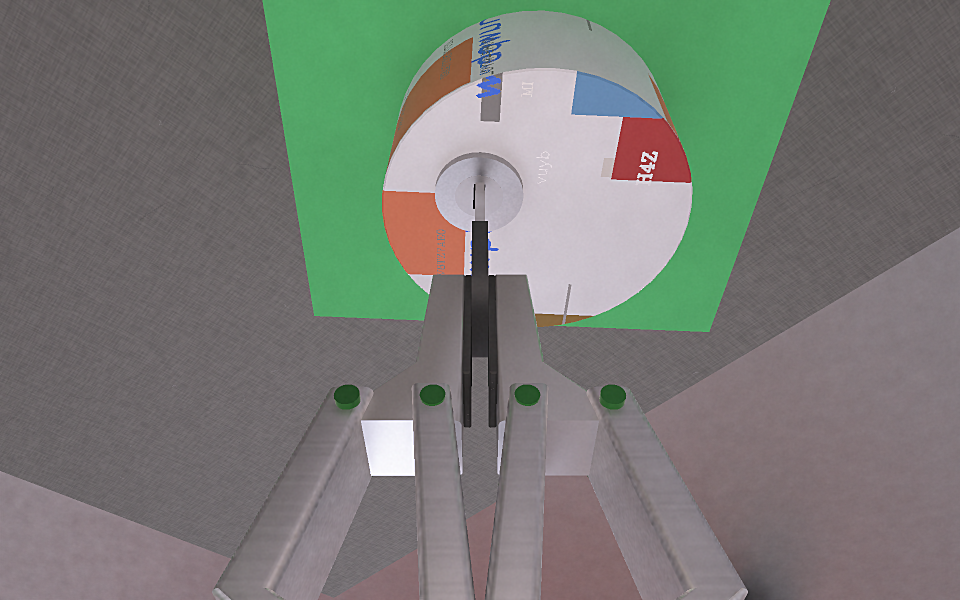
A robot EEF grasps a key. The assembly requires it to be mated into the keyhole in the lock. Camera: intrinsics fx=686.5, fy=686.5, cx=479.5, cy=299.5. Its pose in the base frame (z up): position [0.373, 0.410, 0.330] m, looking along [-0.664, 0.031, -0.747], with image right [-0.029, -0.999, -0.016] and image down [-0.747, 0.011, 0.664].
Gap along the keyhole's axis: 1 mm
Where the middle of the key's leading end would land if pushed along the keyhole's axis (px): (480, 184)
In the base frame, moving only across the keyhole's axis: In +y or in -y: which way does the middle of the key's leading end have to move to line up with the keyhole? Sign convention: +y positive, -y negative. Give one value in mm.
0
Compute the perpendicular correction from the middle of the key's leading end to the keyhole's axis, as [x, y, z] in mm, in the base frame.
[-4.1, 0.4, 0.0]
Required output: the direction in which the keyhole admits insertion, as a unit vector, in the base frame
[0.00, 0.00, -1.00]
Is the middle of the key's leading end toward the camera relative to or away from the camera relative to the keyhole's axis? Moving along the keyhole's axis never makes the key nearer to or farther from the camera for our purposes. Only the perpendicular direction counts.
Toward
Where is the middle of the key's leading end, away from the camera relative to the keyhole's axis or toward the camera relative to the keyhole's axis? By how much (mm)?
4 mm toward
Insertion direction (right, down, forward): [0.02, -0.66, 0.75]
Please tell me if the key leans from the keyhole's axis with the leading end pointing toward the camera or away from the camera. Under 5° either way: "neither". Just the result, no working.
neither
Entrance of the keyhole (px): (479, 196)
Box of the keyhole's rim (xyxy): [472, 183, 485, 209]
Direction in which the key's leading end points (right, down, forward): [0.00, -0.67, 0.74]
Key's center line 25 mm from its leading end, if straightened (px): (478, 240)
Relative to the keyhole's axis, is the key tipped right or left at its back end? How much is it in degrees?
1° right
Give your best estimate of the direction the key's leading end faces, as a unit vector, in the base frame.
[0.01, 0.02, -1.00]
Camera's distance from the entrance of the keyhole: 19.6 cm
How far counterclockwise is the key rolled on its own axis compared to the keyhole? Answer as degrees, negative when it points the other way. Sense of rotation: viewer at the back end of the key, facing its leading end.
2
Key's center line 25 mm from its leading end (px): (479, 240)
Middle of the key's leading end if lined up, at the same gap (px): (479, 198)
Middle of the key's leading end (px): (479, 186)
